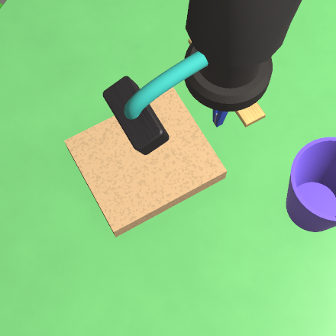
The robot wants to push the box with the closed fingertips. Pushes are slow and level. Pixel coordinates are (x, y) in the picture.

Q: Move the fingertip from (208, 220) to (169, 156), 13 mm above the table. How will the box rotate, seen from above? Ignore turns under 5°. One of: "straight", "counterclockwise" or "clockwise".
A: counterclockwise

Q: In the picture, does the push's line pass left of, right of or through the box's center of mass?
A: Right of it

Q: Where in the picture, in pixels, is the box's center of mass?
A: (145, 159)

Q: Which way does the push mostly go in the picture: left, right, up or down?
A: up
